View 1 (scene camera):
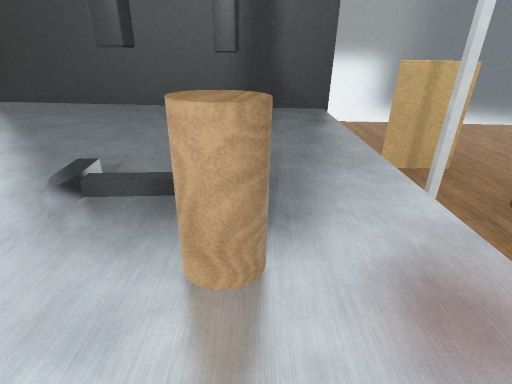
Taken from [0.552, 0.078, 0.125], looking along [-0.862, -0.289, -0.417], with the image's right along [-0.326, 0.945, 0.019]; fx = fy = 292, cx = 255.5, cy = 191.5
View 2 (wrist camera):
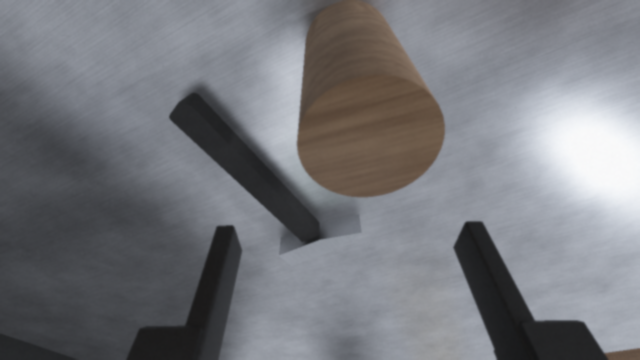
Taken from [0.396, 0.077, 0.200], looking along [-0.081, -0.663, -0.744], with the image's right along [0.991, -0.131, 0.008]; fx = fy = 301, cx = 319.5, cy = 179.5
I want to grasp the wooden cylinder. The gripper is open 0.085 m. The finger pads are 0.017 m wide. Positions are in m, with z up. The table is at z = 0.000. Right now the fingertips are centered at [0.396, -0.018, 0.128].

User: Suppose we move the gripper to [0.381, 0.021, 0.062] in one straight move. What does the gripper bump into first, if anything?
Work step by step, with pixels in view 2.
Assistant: Path of the gripper's tip: [348, 235] to [300, 74]
Height above the table: 0.128 m to 0.062 m
After 0.030 m, a finger hits the wooden cylinder at [436, 157].
Answer: The wooden cylinder

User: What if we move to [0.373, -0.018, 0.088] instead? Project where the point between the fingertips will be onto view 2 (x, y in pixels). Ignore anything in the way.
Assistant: [296, 175]

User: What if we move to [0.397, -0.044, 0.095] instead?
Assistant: [349, 216]

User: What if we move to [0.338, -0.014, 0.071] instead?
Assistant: [231, 155]

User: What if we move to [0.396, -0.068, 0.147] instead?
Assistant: [359, 338]
